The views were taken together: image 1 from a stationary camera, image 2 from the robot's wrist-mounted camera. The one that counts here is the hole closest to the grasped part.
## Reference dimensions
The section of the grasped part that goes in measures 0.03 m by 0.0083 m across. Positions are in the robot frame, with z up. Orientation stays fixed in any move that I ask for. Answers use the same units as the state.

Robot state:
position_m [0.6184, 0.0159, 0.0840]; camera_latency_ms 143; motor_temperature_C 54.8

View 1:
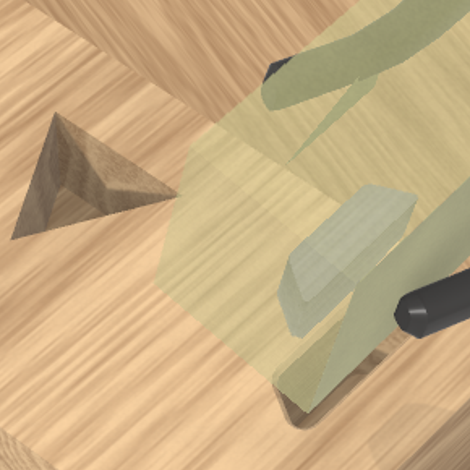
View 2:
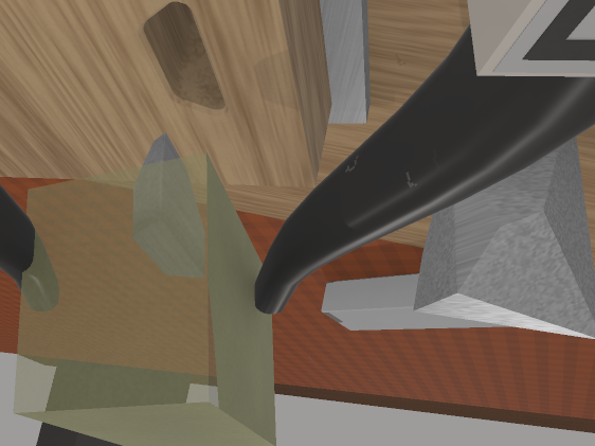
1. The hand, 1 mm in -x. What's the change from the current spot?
[-0.0010, 0.0000, 0.0000]

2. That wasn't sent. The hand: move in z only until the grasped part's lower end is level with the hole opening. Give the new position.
[0.6184, 0.0159, 0.0660]
